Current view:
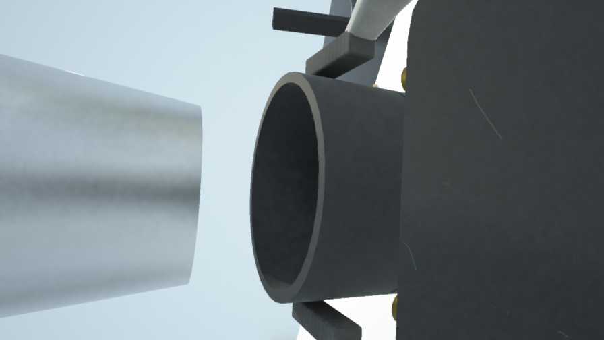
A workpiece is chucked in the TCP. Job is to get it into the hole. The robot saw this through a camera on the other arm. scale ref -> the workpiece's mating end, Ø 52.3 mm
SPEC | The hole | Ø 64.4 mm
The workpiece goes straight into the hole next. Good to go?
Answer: Yes. It's lined up and straight, so guide it straight in.

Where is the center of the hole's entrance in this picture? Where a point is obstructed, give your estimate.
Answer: (276, 184)

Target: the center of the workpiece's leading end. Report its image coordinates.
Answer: (192, 192)

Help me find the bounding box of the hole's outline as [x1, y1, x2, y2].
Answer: [251, 83, 318, 291]

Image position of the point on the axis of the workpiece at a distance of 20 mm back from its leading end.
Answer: (116, 189)

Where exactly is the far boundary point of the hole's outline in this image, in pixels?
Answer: (252, 185)

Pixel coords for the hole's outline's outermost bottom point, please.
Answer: (270, 287)

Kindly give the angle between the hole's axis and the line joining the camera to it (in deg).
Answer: 72

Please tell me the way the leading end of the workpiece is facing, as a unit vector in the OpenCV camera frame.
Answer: [0.93, 0.07, 0.37]

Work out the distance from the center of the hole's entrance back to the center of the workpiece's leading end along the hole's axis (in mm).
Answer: 25

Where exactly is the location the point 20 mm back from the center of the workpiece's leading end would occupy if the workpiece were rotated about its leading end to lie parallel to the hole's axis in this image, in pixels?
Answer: (116, 189)

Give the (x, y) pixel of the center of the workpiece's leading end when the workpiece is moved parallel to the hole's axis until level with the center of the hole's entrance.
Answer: (271, 196)
